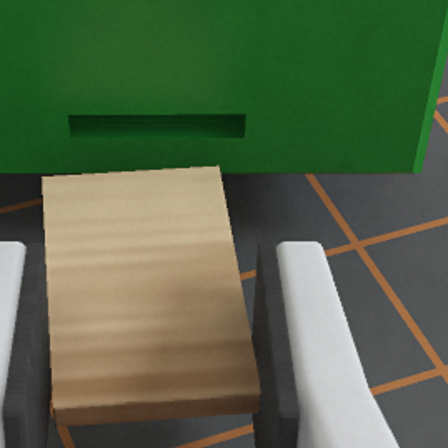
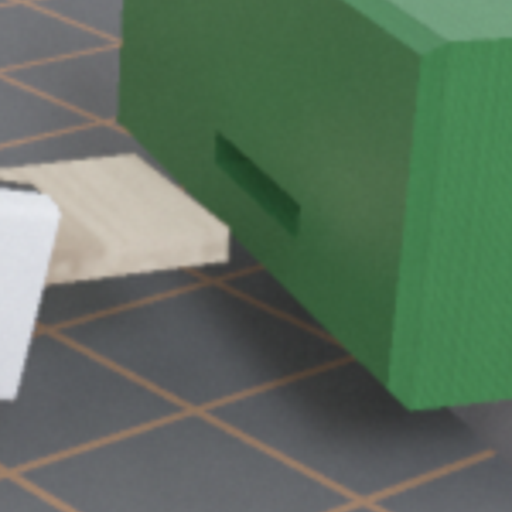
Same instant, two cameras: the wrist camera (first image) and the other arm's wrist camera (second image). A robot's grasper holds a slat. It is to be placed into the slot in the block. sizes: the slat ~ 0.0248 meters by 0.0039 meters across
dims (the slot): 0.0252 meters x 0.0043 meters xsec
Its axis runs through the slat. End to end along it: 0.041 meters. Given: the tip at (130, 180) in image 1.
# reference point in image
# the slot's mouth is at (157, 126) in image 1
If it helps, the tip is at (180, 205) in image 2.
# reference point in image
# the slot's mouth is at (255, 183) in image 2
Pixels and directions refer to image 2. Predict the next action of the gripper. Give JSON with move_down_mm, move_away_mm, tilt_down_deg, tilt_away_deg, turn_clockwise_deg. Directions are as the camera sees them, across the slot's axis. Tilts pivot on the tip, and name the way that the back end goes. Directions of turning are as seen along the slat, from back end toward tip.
{"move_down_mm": -1.8, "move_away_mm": -4.8, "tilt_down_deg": -2, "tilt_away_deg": 5, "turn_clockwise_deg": 0}
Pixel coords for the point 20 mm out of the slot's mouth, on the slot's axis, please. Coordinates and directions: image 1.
(157, 223)
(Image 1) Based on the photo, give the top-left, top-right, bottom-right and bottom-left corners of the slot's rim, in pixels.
(68, 114), (246, 114), (244, 138), (69, 138)
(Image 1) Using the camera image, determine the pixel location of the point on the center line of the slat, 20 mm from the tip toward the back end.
(142, 283)
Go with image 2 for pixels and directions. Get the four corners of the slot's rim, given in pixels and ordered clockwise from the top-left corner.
(216, 128), (300, 204), (297, 241), (214, 162)
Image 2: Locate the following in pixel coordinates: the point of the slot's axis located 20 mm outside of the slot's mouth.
(90, 196)
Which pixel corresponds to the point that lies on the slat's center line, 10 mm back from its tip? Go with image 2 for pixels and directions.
(101, 215)
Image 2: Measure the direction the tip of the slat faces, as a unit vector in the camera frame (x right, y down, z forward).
[0.90, -0.14, 0.40]
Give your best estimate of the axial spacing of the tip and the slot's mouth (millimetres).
7.6
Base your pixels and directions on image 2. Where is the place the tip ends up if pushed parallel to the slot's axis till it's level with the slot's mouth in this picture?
(241, 200)
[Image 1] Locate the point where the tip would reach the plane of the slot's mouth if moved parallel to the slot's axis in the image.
(131, 145)
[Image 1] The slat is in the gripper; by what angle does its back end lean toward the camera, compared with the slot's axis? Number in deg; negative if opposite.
0.2
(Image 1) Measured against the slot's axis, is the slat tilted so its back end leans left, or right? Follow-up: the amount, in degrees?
5.2° right
